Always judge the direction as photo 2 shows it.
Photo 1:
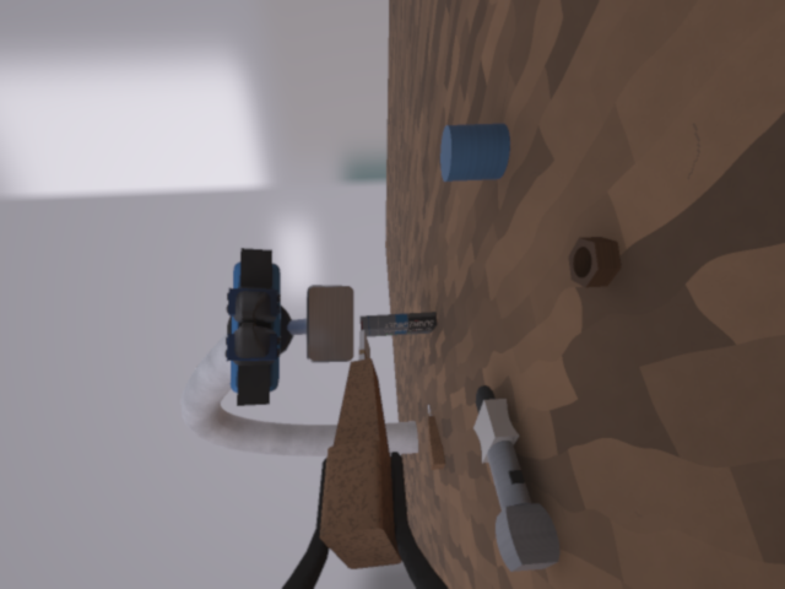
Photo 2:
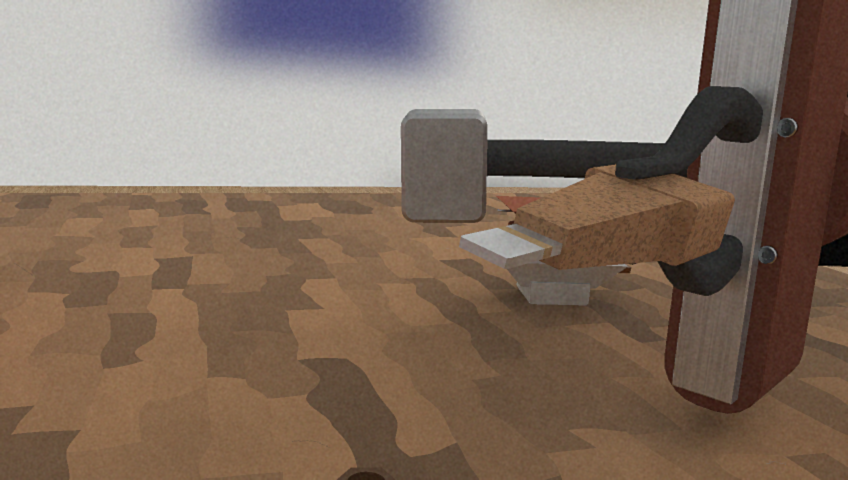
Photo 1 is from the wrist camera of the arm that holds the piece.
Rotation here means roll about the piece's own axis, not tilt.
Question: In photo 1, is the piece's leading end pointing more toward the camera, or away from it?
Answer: away

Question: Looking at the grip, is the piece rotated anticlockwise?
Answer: no

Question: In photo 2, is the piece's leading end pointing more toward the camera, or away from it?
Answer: toward
